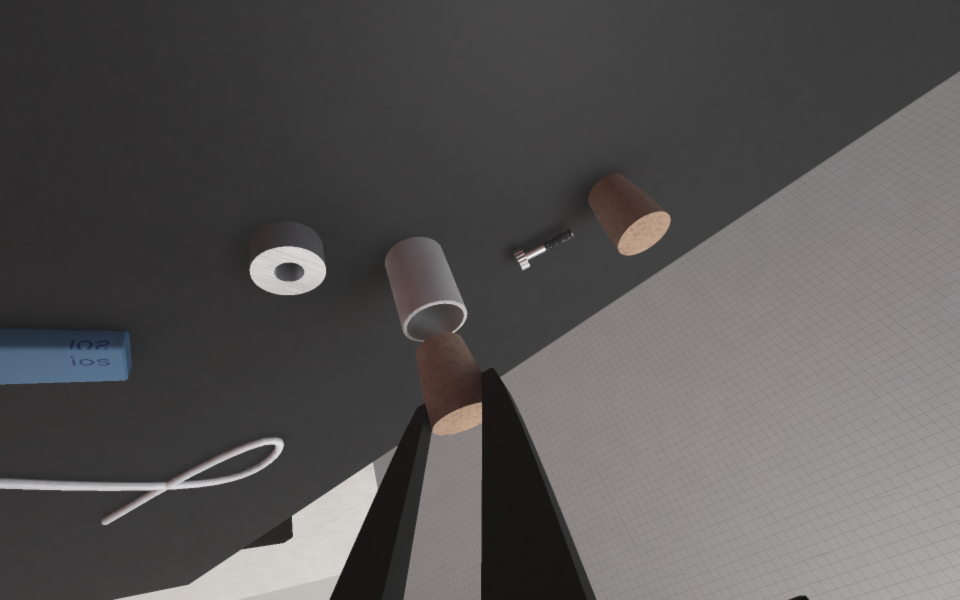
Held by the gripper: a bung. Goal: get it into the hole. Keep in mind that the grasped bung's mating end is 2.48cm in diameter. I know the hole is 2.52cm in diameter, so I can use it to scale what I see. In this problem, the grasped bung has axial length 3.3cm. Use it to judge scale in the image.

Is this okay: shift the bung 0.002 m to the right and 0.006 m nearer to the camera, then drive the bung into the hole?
Yes. It's already straight, so go ahead.
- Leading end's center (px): x=439, y=347
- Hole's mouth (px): x=435, y=322
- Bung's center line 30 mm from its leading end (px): x=462, y=411
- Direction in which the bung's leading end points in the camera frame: [-0.35, -0.76, 0.55]
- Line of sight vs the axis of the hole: 56 deg
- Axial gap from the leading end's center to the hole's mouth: 0.009 m
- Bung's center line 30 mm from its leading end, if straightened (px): x=460, y=411
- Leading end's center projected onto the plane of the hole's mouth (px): x=434, y=331
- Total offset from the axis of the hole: 0.006 m
